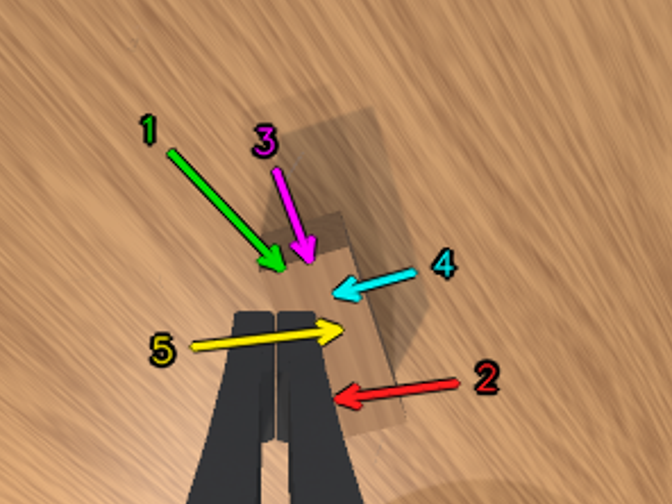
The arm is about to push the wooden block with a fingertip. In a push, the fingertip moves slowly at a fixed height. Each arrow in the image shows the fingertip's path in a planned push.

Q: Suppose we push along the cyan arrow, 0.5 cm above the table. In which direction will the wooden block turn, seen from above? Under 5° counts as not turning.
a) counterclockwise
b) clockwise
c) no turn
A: a
